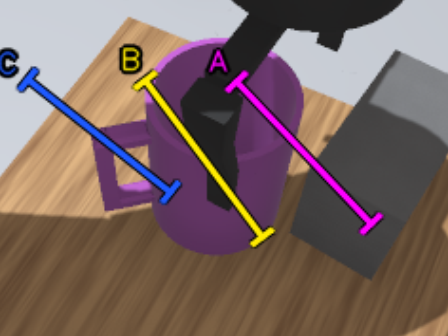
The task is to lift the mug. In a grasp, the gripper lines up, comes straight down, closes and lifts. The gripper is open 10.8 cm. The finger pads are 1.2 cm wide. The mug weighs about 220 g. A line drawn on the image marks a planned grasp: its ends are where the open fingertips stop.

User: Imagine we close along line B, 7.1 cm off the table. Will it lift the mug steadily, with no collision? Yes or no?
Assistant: Yes
